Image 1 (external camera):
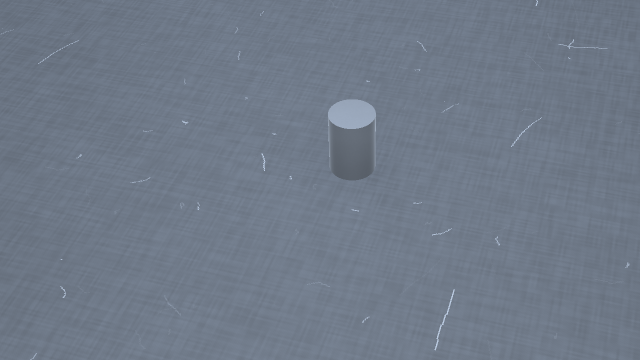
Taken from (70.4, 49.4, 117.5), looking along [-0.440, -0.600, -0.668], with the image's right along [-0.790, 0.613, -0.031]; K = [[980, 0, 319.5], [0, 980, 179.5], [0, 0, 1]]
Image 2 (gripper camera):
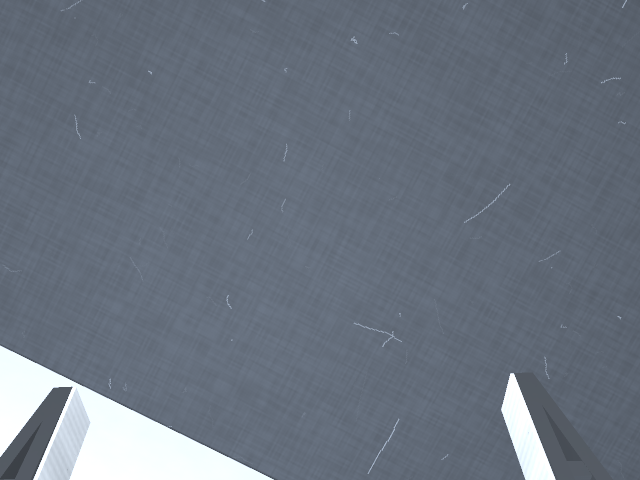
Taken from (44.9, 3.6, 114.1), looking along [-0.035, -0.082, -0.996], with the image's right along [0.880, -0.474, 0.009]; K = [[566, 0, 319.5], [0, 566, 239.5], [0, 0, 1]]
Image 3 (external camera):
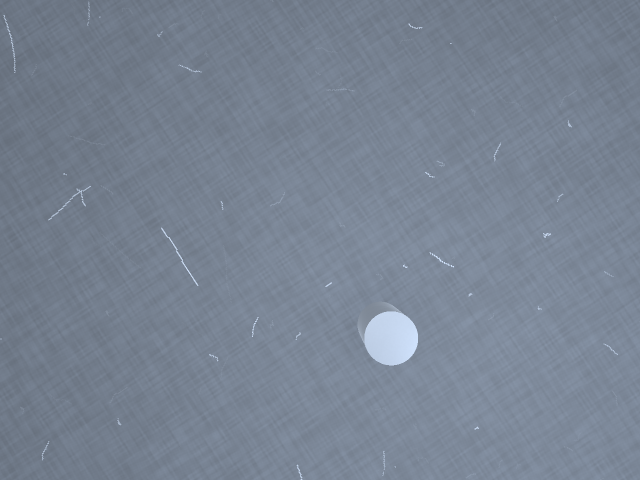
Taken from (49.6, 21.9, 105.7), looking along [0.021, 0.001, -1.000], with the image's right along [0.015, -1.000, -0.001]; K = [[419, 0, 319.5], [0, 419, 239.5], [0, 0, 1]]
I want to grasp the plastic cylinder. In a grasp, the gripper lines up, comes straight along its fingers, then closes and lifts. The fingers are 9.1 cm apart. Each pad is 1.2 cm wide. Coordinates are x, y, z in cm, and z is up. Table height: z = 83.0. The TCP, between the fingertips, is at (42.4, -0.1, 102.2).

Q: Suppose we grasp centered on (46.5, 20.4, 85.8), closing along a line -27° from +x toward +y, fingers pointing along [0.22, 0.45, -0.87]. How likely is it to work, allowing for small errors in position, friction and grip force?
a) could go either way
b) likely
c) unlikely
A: c
